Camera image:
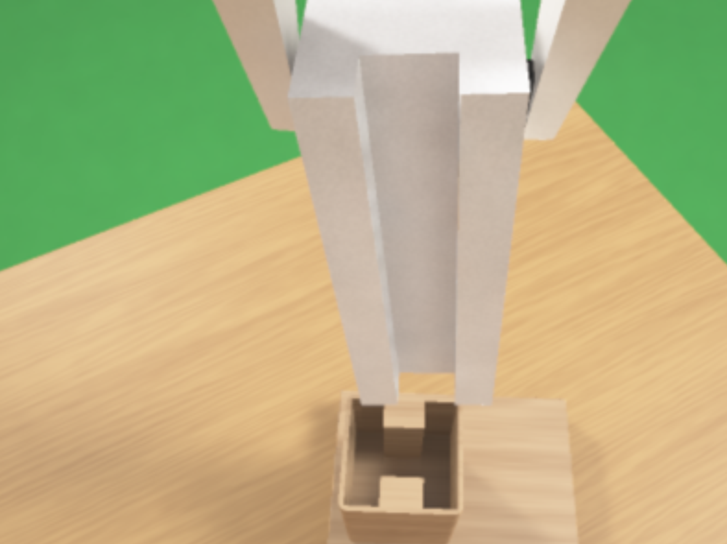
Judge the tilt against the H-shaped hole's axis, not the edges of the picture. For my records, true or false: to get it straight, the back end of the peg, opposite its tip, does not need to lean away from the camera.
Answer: True

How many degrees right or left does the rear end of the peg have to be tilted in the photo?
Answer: 5° right.

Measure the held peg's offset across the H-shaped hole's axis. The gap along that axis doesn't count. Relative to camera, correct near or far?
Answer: Near

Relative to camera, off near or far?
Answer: Far

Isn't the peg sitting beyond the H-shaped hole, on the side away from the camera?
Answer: Yes

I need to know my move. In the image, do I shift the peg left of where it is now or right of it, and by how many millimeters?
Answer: Left of it, 5.2 mm

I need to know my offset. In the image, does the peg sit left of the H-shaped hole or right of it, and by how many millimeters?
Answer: Right of it, 5.2 mm

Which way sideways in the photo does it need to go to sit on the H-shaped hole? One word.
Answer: left
